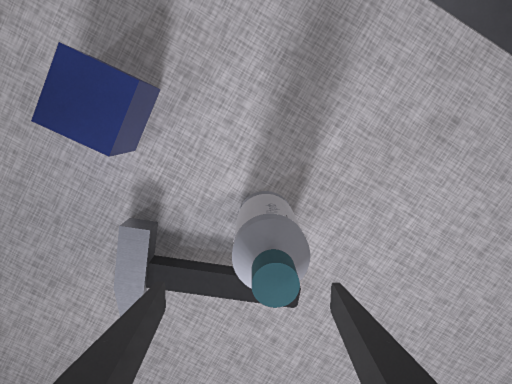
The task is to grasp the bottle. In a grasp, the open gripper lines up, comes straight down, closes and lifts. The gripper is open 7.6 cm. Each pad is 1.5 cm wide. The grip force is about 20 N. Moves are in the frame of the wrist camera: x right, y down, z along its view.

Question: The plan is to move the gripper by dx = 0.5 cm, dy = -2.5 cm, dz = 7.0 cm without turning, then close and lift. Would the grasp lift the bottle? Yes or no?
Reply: No

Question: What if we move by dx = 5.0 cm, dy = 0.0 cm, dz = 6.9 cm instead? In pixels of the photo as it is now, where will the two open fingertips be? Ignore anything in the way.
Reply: (268, 263) and (383, 264)

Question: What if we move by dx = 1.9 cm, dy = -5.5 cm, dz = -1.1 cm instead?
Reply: (204, 172) and (381, 174)

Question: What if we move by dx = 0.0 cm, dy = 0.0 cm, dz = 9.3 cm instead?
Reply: (199, 256) and (303, 257)

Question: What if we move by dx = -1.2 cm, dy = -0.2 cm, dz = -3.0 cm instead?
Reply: (110, 312) and (315, 313)
